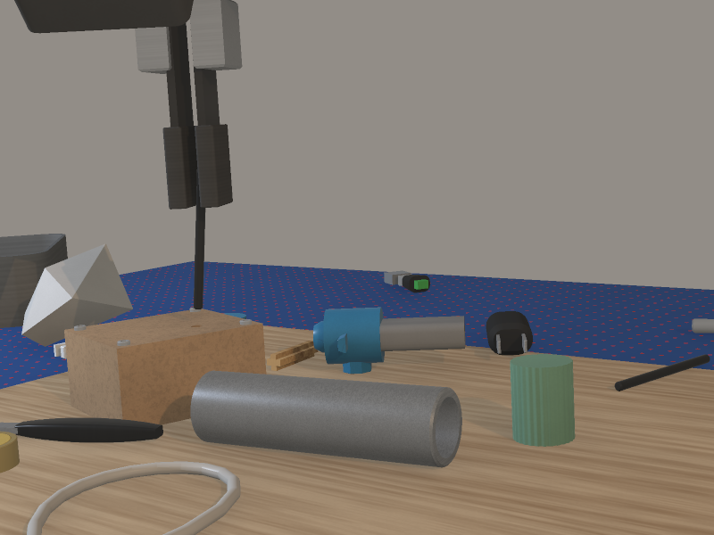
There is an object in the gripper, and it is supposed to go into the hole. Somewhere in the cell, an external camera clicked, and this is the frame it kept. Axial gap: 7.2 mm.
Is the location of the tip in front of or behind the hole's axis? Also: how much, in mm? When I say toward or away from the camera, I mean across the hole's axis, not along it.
Unclear from this view: somewhere between 1.0 mm behind and 12.0 mm behind. I'd look again from closer, or from another side.

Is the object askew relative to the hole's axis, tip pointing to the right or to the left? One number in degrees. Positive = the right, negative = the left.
-6

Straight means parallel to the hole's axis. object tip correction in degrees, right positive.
6

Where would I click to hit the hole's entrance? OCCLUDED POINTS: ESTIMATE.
(197, 326)

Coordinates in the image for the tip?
(198, 308)

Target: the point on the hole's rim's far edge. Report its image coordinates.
(197, 324)

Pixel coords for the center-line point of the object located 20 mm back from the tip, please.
(199, 264)

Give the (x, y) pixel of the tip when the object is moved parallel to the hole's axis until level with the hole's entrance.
(199, 324)

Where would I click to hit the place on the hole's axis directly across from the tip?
(196, 310)
